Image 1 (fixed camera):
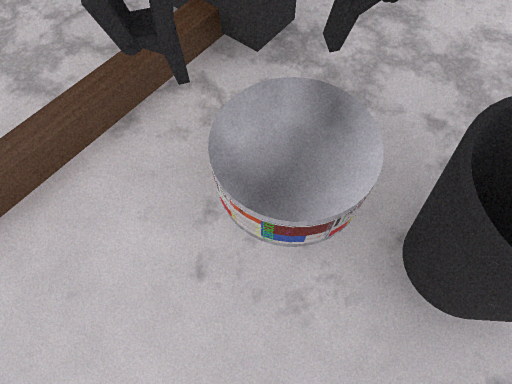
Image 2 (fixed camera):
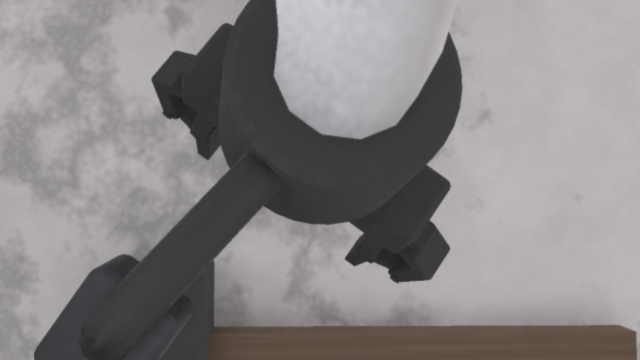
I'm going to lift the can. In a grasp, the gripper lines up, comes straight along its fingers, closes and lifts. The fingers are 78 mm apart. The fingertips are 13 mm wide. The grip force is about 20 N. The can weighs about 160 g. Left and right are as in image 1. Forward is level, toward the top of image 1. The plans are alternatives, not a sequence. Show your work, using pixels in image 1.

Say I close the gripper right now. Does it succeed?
Open fingertips: [187, 71] and [325, 42]
Their height above the table: 41 mm
Way in: clear.
Between the pads: nothing. They close 17 mm to the side of it.
Answer: No

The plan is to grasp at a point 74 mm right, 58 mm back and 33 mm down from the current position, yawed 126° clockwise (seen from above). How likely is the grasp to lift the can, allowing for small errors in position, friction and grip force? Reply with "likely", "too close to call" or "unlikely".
Open fingertips: [380, 241] and [407, 124]
Their height above the table: 8 mm
Way in: clear.
The fingers overlap it by 29 mm from their tips.
They only catch its edge, so the first finger pushes it aside.
Answer: unlikely
